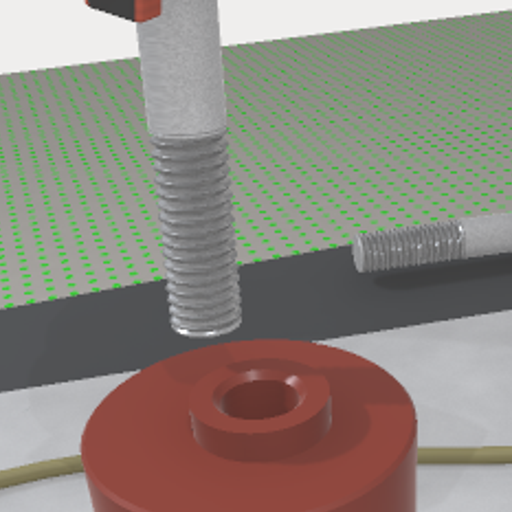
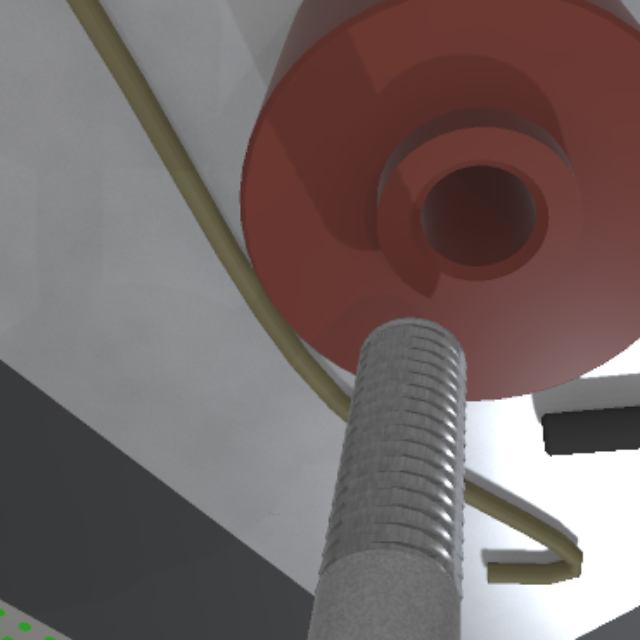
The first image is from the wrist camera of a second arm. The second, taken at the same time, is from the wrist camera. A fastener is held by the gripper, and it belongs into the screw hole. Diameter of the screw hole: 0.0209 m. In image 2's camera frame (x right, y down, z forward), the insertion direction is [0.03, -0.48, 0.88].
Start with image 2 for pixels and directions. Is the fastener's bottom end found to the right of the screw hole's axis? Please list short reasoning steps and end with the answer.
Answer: Leading end at (412, 359), screw hole at (479, 222)
Gap along the axis ≈ 10.1 mm
Pushed straight in, it lands at (412, 327)
Its miss has a component of 75.2 px left
Scale that way ≈ 5.38 px/mm
Offset = 75.2 / 5.38 = 14.0 mm
=> no
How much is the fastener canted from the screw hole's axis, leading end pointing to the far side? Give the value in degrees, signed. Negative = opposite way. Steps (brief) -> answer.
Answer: If it were straight, the fastener would be seen about 37° from end-on
It's seen about 38° from end-on
Its back end leans 38 - 37 = 1° to the far side, so its leading end points to the near side
=> -1
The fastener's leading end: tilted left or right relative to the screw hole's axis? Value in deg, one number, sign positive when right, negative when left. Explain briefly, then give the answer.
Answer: Leading end at (412, 359)
50 mm back along its center line: (389, 586)
If it were straight, that would be at (417, 584)
The difference has a component of 27.6 px left
At about 7.38 px/mm, that's 27.6 / 7.38 = 3.7 mm
Its back end leans asin(3.7 / 50) = 4° that way, so its leading end points right
=> 4
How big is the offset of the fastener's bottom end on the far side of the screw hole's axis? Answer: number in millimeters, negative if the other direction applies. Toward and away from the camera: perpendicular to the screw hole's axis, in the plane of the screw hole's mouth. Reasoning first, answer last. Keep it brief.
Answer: Image 2: leading end at (412, 359), screw hole at (479, 222)
Image 1: leading end at (206, 324), screw hole at (259, 393)
Let g be the gap along the axis, d the offset away from image 2's camera, and s the offset to the right in image 2
s ≈ -14.0 mm
In image 2 it looks 22.7 mm out along the axis: 0.48 g + 0.87 d + 0.08 s = 22.7
In image 1 it looks 20.5 mm out along the axis: 0.85 g + 0.25 d - 0.46 s = 20.5
Solving: g = 10.1 mm, d = 21.8 mm
=> 21.8
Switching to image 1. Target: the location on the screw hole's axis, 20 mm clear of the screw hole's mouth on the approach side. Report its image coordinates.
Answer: (252, 325)
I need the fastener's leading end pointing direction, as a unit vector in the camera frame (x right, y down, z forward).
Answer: [0.02, 0.86, 0.51]
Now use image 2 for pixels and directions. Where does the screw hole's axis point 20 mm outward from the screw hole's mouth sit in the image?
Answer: (488, 281)
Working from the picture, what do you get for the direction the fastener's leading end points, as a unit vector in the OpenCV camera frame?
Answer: [0.10, -0.49, 0.87]
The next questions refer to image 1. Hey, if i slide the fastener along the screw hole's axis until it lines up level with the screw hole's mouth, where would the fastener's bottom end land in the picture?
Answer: (211, 356)
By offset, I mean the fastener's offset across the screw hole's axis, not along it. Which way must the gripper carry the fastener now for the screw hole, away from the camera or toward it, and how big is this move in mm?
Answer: Toward the camera, 23.0 mm.
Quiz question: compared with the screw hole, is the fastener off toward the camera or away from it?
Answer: Away from it
